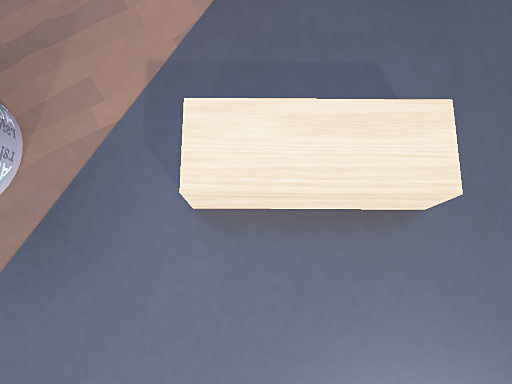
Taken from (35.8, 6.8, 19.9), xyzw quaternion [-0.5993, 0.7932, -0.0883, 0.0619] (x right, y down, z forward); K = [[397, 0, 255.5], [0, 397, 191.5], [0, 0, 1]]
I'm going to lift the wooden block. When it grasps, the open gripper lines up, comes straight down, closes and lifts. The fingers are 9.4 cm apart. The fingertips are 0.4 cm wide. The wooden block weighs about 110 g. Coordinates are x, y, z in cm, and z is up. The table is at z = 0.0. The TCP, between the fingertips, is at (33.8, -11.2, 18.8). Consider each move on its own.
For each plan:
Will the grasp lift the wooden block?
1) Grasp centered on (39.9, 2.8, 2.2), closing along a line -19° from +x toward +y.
Yes
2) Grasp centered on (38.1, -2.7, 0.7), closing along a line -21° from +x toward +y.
Yes
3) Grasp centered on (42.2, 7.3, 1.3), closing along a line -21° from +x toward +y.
Yes
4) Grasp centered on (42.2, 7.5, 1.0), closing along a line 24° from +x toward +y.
No
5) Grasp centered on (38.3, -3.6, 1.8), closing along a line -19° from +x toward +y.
No
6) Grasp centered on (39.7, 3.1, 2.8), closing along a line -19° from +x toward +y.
Yes
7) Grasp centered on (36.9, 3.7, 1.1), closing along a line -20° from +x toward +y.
No
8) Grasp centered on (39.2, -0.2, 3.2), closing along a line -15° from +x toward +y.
Yes
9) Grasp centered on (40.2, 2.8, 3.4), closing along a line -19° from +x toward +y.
Yes
